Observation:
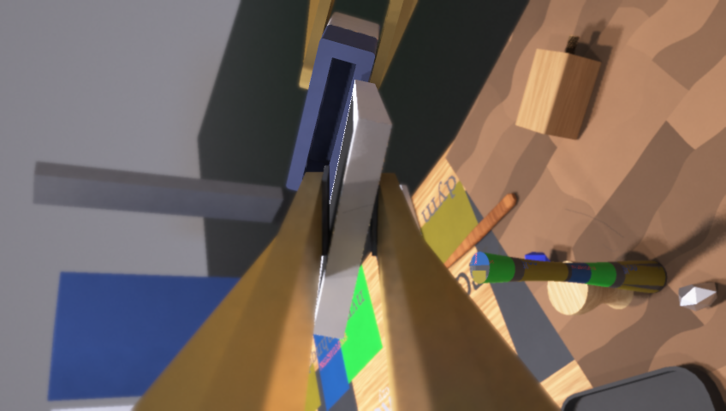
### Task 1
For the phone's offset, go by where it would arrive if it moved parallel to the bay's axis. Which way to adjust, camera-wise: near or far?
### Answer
Near.
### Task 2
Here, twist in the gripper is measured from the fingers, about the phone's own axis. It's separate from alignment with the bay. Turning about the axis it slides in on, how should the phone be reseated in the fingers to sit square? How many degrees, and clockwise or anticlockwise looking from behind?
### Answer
11 degrees anticlockwise
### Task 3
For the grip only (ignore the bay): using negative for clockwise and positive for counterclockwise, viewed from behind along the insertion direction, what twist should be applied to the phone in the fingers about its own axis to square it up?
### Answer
11°
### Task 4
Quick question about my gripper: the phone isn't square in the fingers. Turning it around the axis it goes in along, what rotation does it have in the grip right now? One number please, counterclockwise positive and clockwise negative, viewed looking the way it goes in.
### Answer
-11°
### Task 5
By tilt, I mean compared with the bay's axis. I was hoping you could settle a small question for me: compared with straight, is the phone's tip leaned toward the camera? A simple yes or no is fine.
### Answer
No
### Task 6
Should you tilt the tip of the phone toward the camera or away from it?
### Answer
toward
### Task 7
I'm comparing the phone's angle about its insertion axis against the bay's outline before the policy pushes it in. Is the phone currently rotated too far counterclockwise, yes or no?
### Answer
Yes.
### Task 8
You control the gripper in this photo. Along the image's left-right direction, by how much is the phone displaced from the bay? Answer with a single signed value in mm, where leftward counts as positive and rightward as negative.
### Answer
-11.0 mm
